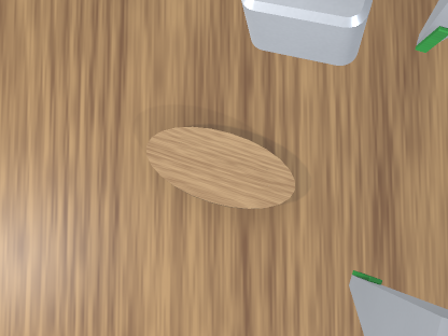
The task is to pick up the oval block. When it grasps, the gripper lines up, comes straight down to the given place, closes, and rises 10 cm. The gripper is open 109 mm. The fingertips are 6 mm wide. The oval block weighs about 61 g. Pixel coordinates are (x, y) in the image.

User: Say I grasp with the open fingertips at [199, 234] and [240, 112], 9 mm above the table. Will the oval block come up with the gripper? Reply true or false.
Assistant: true
